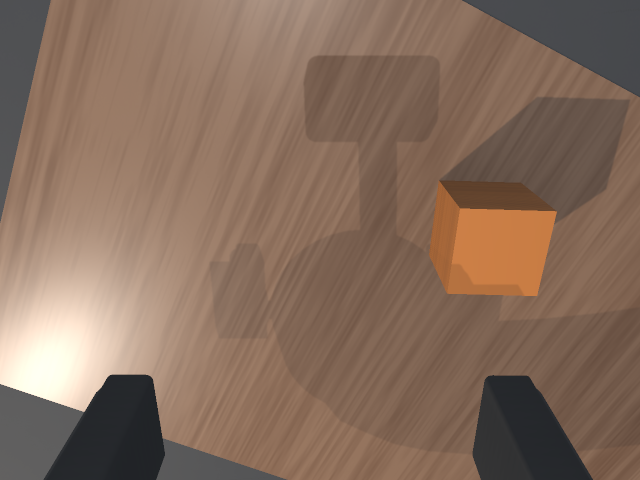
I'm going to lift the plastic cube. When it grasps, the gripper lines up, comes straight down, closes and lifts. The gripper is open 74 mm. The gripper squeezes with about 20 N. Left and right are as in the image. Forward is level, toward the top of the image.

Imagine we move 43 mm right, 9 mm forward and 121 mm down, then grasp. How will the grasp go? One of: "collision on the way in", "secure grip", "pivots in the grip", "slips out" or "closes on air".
collision on the way in
